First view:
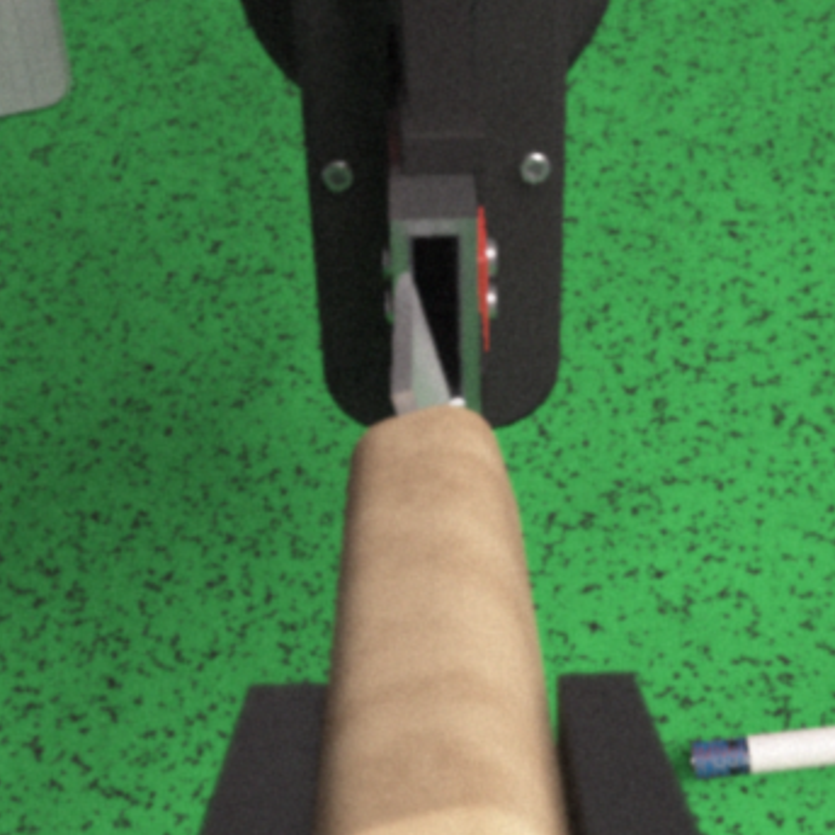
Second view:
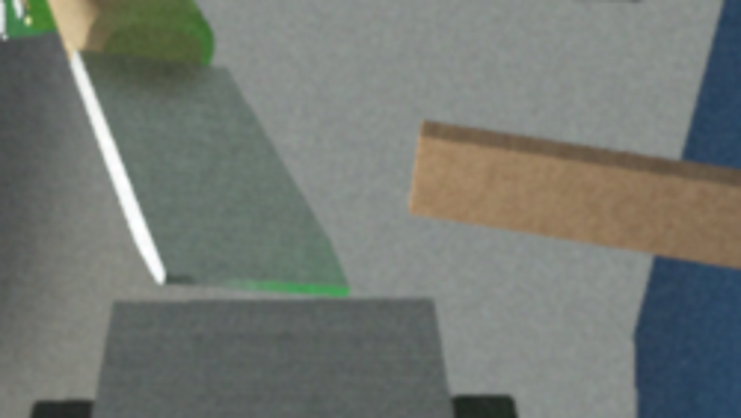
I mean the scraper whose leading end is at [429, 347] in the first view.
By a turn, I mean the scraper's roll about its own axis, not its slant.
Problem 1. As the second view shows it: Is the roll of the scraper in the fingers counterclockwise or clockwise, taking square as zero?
clockwise
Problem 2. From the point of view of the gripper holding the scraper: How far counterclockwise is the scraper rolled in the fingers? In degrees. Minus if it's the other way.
16
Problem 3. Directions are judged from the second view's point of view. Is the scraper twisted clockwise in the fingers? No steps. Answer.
yes
